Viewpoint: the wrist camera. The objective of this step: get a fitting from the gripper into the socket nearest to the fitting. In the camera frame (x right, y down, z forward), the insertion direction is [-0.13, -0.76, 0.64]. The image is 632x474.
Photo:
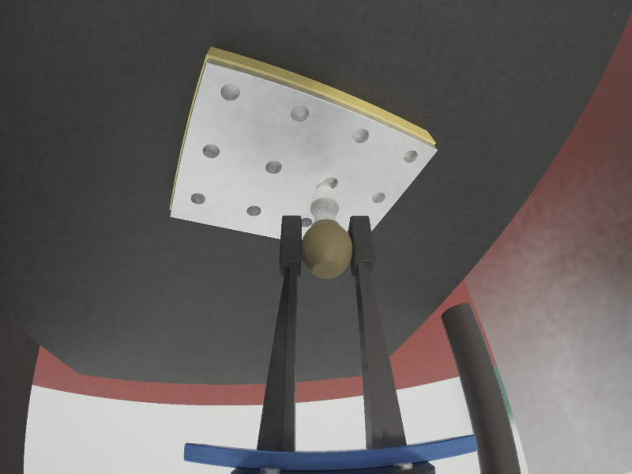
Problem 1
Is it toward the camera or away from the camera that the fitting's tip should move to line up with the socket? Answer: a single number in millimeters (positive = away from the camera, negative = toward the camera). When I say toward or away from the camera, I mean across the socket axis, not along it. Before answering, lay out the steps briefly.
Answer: Tip at [323, 188], socket at [330, 183]
Gap along the axis ≈ 10.3 mm
Pushed straight in, it lands at [320, 175]
Its miss has a component of 9.8 px toward the camera
Scale that way ≈ 1.44 px/mm
Offset = 9.8 / 1.44 = 6.8 mm
So: 6.8

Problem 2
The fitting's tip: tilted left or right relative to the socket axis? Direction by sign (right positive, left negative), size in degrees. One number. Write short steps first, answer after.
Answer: Tip at [323, 188]
50 mm back along its center line: [327, 269]
If it were straight, that would be at [342, 272]
The difference has a component of 13.7 px left
At about 2.57 px/mm, that's 13.7 / 2.57 = 5.3 mm
Its back end leans asin(5.3 / 50) = 6° that way, so its tip points right
So: 6

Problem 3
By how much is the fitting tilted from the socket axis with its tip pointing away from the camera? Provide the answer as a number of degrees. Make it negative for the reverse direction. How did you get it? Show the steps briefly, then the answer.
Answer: If it were straight, the fitting would be seen about 42° from end-on
It's seen about 38° from end-on
Its back end leans 42 - 38 = 4° toward the camera, so its tip points away from the camera
So: 4
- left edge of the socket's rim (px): [322, 185]
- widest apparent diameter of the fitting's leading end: 16 px
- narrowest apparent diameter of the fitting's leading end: 13 px
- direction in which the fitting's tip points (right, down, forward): [-0.01, -0.73, 0.68]
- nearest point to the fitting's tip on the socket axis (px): [333, 196]
